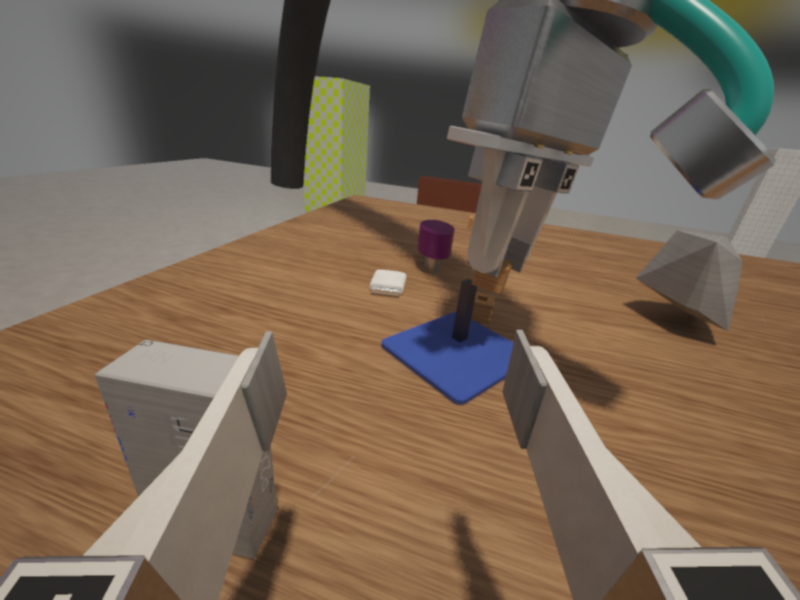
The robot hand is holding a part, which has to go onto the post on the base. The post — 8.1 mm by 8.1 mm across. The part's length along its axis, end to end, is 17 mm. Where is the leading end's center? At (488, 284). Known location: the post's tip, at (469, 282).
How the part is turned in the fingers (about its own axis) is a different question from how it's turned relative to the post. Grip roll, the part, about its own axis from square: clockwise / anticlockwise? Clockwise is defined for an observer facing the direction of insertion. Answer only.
Anticlockwise
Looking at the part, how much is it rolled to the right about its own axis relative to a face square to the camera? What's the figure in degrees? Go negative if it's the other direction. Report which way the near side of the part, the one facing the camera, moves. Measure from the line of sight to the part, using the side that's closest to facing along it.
-6
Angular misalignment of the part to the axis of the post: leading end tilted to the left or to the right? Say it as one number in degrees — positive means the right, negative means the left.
-5
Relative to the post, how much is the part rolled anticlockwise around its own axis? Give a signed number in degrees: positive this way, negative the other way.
25
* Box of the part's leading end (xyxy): [471, 276, 505, 294]
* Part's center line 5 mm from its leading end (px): (490, 278)
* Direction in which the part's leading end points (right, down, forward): [-0.19, 0.88, 0.43]
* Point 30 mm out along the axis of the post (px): (477, 239)
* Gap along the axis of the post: 1.4 mm
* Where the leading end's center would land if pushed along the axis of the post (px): (488, 286)
